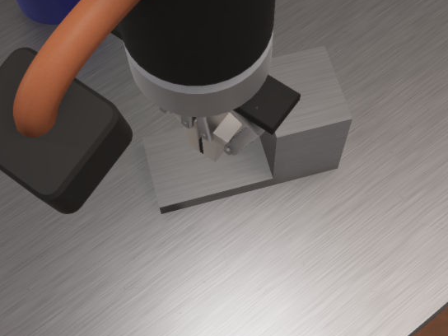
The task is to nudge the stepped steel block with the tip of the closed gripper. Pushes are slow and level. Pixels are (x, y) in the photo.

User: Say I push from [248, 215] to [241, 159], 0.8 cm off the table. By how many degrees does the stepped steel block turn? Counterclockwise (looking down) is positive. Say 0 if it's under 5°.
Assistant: -30
